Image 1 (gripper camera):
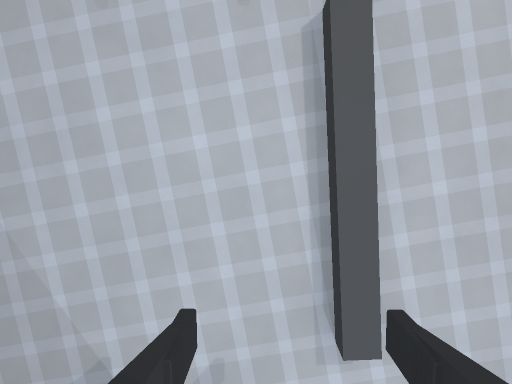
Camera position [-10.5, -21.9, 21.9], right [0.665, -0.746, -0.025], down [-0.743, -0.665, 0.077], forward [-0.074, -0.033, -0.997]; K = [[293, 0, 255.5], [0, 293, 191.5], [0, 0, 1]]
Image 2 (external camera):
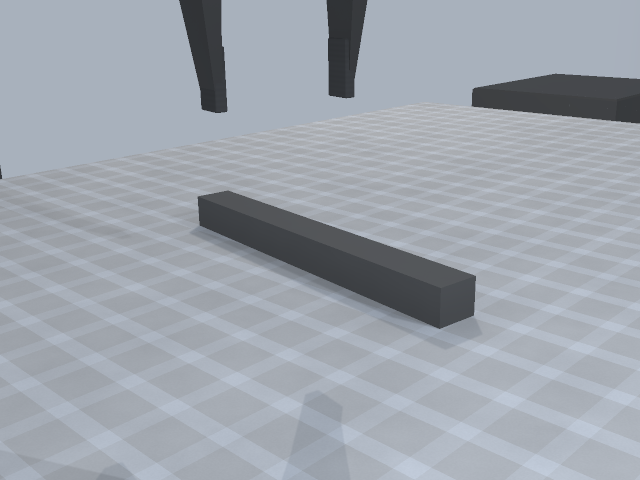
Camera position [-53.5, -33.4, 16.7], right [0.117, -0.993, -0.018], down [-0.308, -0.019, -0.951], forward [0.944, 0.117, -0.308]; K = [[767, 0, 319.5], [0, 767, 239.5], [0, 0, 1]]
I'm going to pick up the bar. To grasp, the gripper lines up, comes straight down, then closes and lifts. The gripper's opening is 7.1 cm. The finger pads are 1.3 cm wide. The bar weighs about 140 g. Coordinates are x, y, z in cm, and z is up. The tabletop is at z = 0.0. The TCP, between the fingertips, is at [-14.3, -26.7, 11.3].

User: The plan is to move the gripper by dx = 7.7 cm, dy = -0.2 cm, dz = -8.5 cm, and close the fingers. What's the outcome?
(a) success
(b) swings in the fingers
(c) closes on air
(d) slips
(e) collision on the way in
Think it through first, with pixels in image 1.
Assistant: Open fingertips: [306, 176] and [416, 176]
Their height above the table: 2.8 cm
Way in: clear.
Between the pads: nothing. They close 0.5 cm short of it.
Answer: c

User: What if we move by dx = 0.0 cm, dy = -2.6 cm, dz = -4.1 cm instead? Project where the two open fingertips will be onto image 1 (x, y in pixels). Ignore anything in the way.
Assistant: [252, 318] and [389, 319]

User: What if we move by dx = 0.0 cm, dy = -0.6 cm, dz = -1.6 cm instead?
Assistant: [215, 318] and [380, 319]
